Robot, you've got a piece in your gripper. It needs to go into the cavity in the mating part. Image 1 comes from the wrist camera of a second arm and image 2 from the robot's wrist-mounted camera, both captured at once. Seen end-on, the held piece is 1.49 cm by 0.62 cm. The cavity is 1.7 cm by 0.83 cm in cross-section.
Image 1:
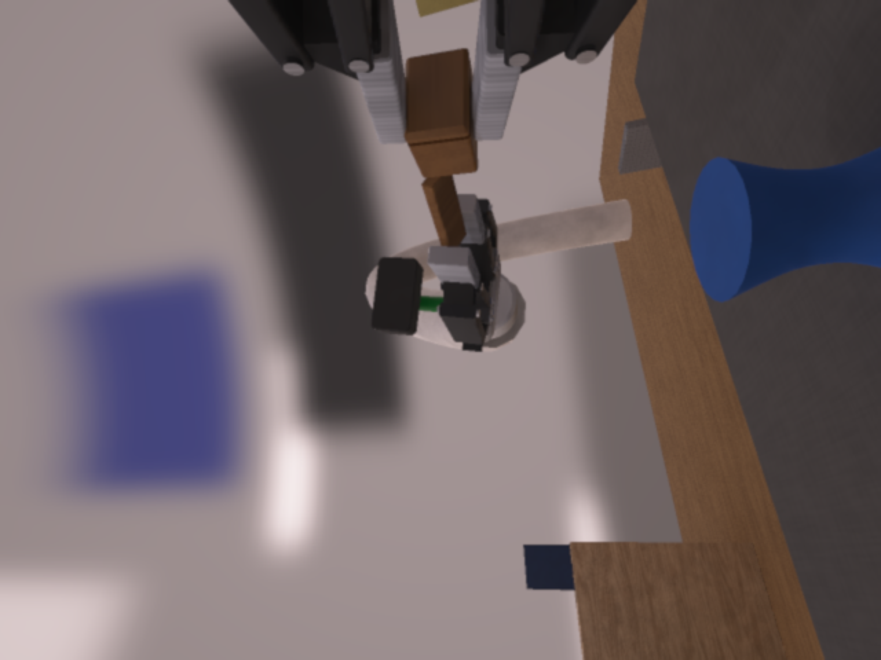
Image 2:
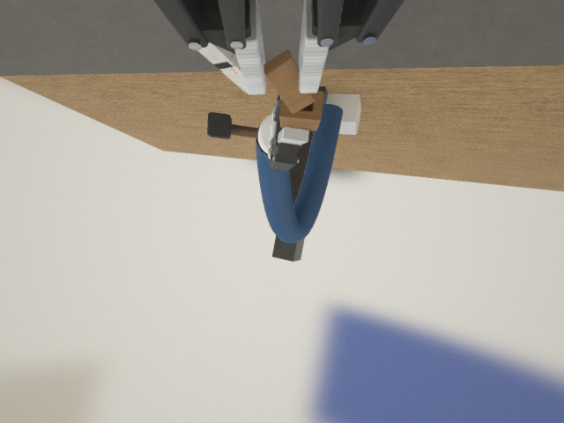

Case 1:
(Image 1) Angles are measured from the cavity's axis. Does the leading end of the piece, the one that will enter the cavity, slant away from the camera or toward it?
away
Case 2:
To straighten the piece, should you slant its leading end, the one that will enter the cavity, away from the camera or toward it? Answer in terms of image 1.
toward
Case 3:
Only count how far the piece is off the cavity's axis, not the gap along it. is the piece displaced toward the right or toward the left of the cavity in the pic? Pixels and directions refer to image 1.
toward the left
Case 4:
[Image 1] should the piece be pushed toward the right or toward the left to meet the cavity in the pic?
toward the right
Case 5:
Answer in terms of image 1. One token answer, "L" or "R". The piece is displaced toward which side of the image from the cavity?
L
